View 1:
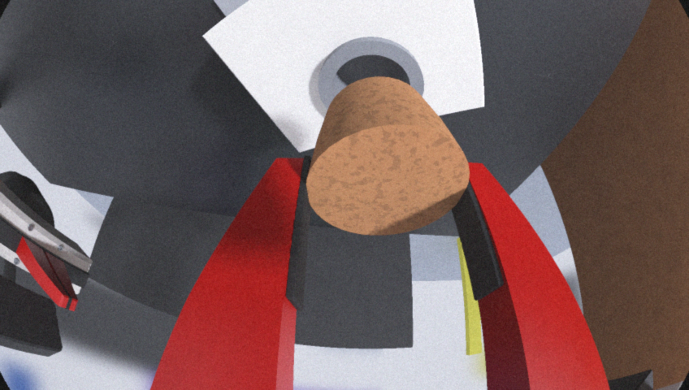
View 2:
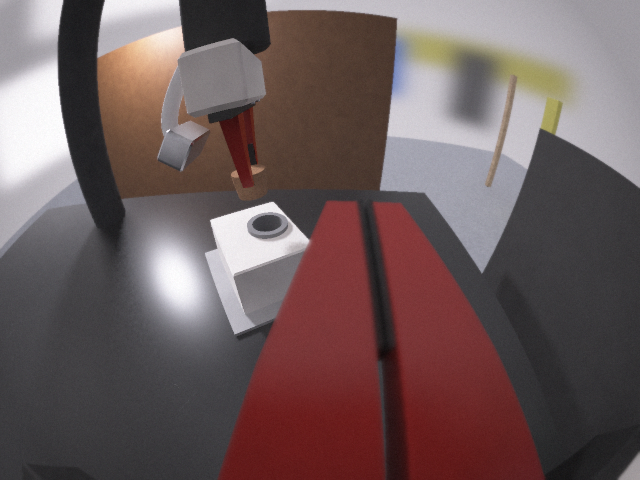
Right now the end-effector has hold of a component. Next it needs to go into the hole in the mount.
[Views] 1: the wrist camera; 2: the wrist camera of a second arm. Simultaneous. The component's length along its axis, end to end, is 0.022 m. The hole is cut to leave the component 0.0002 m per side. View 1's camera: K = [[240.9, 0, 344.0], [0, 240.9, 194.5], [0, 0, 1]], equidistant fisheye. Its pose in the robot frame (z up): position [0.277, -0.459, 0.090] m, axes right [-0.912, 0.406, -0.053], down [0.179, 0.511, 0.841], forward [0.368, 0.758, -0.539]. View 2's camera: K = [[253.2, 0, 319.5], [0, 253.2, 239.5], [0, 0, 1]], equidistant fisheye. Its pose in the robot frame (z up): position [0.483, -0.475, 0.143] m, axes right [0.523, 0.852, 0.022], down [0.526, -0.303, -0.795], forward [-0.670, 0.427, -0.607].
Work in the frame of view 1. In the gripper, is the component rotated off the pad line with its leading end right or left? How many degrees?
0 degrees
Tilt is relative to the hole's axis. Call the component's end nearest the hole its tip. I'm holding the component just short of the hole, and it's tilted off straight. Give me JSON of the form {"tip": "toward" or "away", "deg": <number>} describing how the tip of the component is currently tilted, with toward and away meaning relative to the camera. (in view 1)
{"tip": "away", "deg": 6}
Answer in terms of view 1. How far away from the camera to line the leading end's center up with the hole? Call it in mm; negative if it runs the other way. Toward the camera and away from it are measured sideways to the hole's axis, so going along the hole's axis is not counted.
+9.4
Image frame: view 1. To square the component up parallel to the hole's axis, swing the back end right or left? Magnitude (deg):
Left, 4 degrees
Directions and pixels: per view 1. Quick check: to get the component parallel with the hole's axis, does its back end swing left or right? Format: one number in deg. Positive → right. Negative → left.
-4
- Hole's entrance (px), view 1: (371, 89)
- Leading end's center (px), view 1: (377, 124)
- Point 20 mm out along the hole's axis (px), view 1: (373, 124)
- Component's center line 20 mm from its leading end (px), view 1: (388, 185)
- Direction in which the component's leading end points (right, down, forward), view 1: [0.00, -0.78, 0.63]
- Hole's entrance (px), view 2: (267, 222)
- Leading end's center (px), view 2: (253, 194)
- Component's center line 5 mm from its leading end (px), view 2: (252, 188)
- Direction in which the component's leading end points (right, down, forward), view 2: [0.10, 0.81, 0.57]
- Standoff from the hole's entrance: 31.2 mm
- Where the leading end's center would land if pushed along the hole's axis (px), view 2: (257, 223)
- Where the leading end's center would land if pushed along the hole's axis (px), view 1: (373, 67)
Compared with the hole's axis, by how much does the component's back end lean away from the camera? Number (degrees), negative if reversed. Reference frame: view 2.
+4
